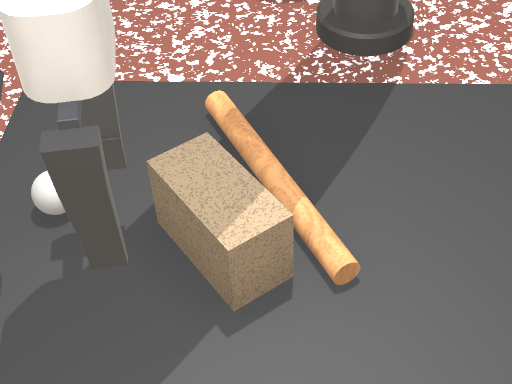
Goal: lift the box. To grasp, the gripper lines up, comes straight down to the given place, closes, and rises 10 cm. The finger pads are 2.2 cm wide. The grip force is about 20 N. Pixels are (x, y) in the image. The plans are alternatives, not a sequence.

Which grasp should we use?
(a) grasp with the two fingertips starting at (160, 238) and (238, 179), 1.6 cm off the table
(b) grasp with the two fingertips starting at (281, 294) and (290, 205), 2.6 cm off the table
(a)

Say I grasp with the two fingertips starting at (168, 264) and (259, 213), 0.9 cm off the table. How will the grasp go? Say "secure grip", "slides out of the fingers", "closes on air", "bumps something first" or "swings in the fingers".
secure grip

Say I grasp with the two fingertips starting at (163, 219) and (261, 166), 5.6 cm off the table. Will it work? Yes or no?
Yes

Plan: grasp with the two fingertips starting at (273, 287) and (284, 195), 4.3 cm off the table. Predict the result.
It slips out as the fingers close.

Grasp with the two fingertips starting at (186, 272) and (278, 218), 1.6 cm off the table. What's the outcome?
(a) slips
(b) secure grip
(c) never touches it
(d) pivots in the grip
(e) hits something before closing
b
